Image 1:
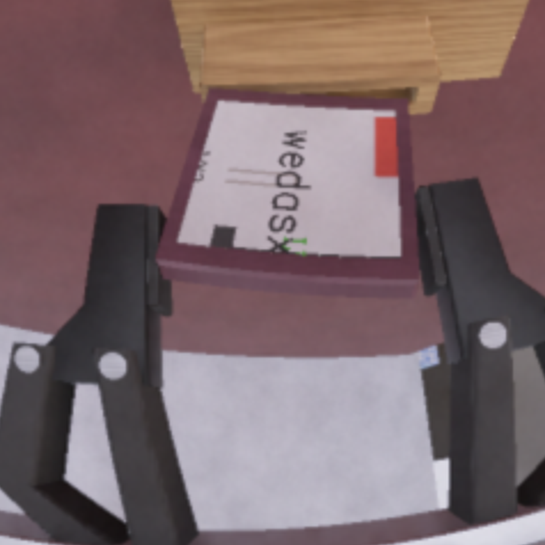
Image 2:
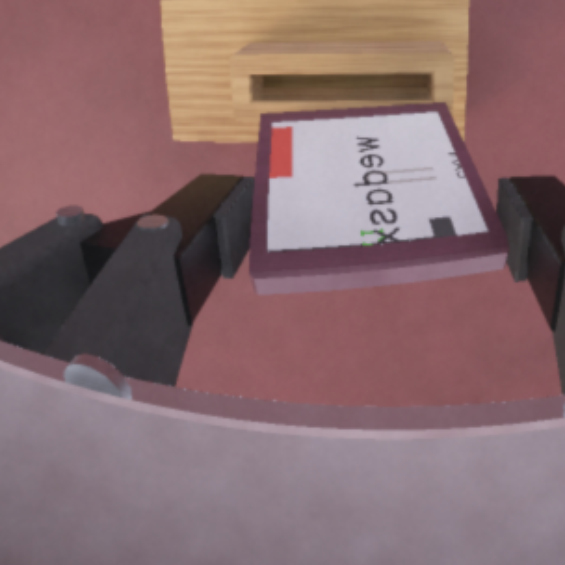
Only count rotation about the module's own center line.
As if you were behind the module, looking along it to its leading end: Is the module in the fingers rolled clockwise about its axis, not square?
yes
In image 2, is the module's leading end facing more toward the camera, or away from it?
away
